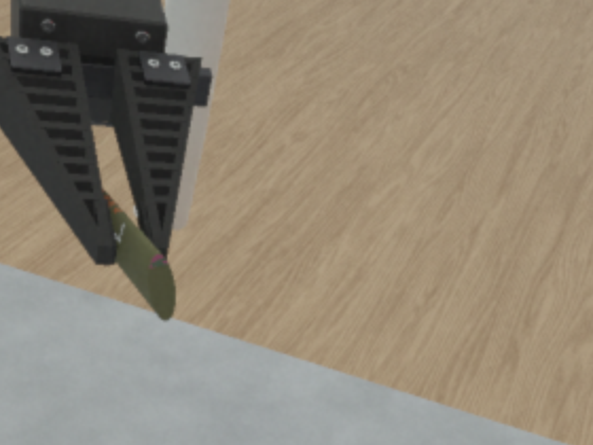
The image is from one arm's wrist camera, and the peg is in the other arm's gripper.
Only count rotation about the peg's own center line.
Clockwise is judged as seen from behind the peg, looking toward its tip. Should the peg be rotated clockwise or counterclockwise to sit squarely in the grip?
counterclockwise
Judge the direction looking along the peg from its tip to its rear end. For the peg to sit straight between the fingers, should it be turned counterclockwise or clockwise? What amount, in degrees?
clockwise, 10 degrees
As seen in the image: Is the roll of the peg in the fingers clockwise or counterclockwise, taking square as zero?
counterclockwise
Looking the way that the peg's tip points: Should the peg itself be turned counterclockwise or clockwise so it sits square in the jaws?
counterclockwise
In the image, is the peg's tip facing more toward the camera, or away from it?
toward
